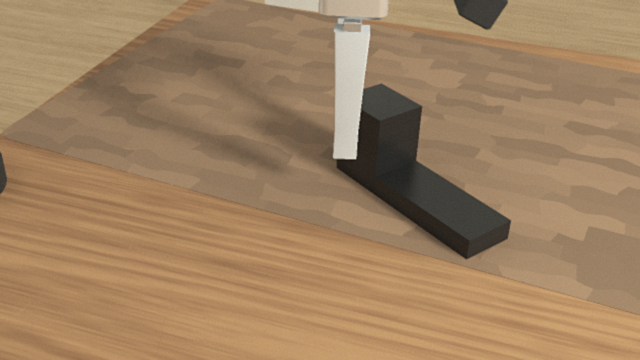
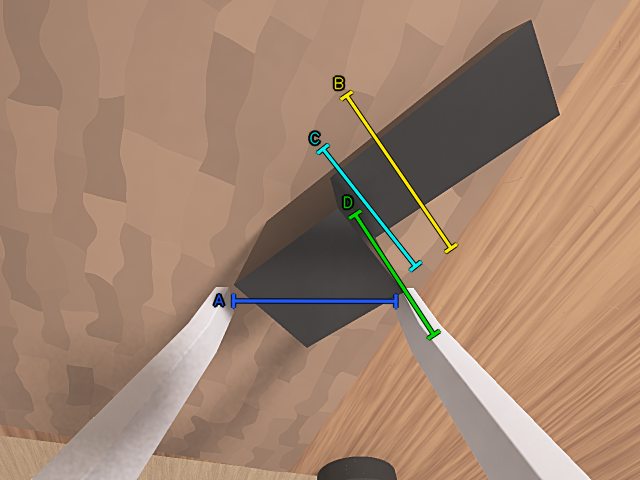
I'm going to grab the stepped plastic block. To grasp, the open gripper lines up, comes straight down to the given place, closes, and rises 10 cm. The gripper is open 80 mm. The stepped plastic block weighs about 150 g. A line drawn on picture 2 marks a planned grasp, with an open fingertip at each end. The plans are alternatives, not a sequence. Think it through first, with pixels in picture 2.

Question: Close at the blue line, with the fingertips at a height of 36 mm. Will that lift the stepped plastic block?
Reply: Open fingertips: [233, 300] and [395, 301]
Way in: clear.
The fingers overlap it by 25 mm from their tips.
They meet a corner or a slope.
That's too steep for friction to hold.
Answer: No

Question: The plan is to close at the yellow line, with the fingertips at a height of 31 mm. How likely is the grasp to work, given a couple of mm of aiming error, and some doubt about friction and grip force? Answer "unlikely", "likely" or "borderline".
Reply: Open fingertips: [346, 95] and [451, 248]
Way in: clear.
Between the pads: nothing. They close 16 mm to the side of it.
Answer: unlikely

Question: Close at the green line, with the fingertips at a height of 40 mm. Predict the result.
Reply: Open fingertips: [355, 214] and [433, 334]
Way in: a finger hits the stepped plastic block at [343, 249].
Answer: A finger hits the stepped plastic block on the way in.
